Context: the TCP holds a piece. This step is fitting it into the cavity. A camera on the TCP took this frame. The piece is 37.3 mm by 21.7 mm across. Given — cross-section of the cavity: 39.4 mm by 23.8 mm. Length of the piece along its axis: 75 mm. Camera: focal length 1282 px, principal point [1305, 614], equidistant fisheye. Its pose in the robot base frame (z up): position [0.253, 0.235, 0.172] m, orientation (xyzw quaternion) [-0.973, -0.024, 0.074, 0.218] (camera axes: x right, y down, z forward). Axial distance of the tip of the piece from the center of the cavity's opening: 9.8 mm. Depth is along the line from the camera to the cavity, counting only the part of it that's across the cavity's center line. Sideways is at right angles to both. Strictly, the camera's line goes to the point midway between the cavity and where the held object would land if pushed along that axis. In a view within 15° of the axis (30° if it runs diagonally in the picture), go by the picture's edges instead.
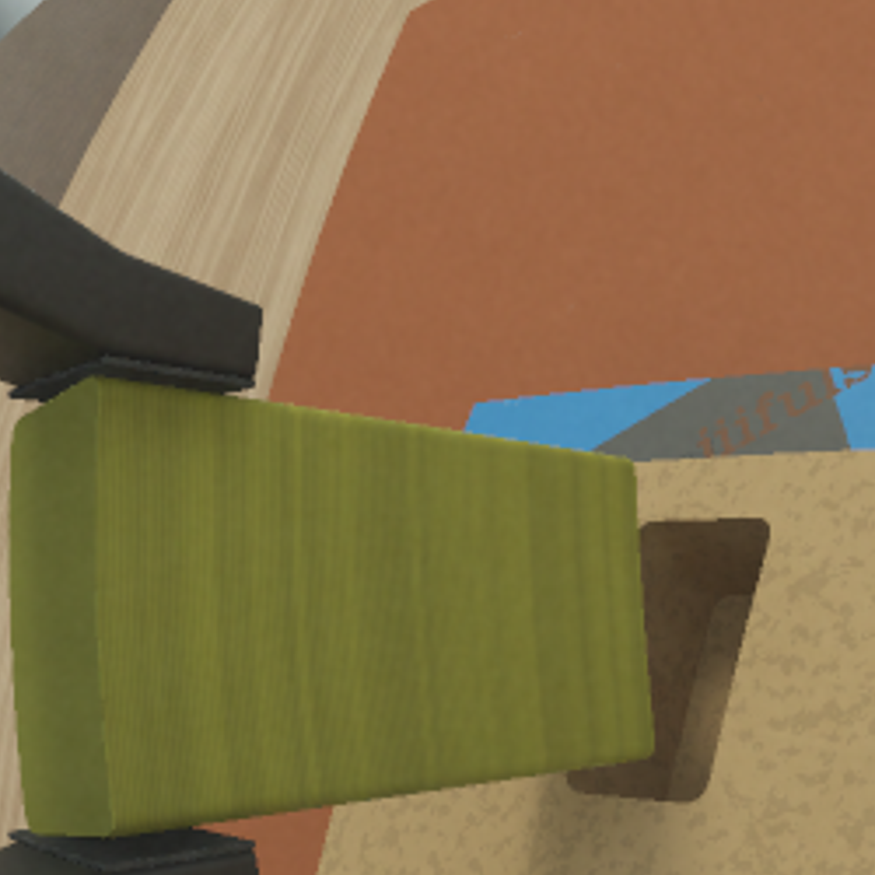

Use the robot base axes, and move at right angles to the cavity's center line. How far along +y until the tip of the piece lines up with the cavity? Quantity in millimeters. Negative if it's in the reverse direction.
-0.7
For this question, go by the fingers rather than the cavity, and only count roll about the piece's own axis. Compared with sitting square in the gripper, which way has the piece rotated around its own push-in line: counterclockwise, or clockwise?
It has rotated counterclockwise, by 6 degrees.
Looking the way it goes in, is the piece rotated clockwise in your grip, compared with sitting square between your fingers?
No
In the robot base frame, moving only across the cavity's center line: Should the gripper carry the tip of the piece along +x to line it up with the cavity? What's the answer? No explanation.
yes
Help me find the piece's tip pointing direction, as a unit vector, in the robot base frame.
[0.03, 0.43, -0.90]
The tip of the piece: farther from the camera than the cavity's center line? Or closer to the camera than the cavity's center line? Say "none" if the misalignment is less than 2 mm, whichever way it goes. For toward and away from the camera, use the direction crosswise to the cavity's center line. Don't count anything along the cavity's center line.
farther
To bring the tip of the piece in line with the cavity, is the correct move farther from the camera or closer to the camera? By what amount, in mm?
7.1 mm closer
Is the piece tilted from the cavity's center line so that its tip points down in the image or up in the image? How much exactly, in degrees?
24° up
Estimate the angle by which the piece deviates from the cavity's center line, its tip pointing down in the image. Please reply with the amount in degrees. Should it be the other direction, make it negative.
-24
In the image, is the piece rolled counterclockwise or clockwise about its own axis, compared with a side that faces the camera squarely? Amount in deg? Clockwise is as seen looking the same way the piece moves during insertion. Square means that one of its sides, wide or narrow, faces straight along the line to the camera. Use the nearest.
6° counterclockwise
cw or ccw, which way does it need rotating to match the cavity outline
cw
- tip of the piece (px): [581, 614]
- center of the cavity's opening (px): [665, 653]
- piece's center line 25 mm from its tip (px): [438, 614]
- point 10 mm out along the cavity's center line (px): [623, 620]
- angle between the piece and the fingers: 0°
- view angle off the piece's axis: 43°
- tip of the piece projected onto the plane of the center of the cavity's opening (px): [623, 646]
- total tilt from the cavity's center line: 25°
